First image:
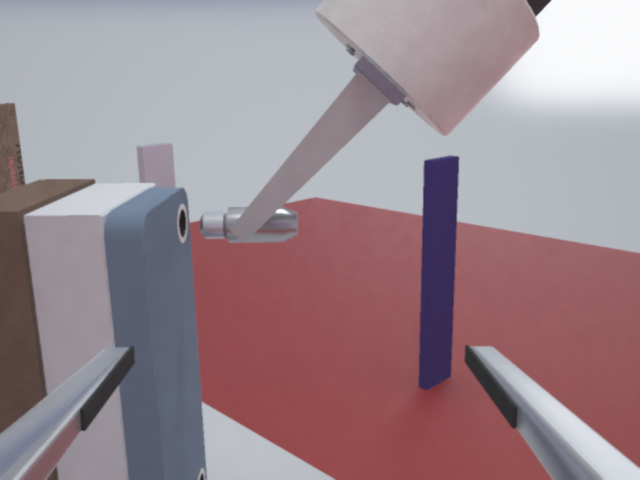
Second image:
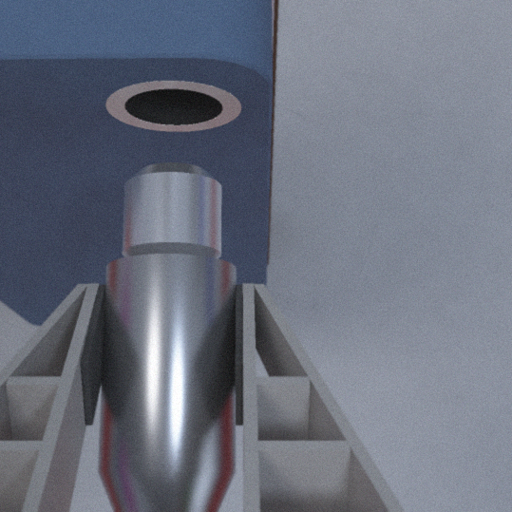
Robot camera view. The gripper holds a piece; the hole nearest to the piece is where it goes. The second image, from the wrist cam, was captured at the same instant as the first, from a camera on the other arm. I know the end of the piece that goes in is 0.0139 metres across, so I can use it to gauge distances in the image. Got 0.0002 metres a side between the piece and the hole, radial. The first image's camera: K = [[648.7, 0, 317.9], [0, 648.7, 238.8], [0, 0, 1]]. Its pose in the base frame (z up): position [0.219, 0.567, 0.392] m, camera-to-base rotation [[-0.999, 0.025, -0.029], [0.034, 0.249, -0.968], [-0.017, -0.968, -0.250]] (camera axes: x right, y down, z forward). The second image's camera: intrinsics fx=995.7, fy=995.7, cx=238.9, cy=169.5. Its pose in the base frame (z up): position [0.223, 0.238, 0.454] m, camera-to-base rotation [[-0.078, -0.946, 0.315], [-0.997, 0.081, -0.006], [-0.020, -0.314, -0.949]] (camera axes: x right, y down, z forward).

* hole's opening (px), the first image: [182, 223]
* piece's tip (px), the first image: [201, 224]
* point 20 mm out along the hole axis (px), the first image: [222, 223]
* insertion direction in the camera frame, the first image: [-1.00, 0.01, 0.05]
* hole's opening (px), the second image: [173, 107]
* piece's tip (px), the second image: [173, 173]
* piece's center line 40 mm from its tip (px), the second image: [167, 463]
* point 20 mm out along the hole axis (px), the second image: [170, 240]
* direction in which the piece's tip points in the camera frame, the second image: [0.00, -0.95, 0.31]
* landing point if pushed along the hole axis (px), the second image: [174, 110]
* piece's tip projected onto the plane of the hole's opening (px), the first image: [182, 225]
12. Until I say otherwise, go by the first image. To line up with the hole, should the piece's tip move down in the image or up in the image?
up
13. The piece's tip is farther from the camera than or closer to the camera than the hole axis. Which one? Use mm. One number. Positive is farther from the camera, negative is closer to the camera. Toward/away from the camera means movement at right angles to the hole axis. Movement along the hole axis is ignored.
+0.3
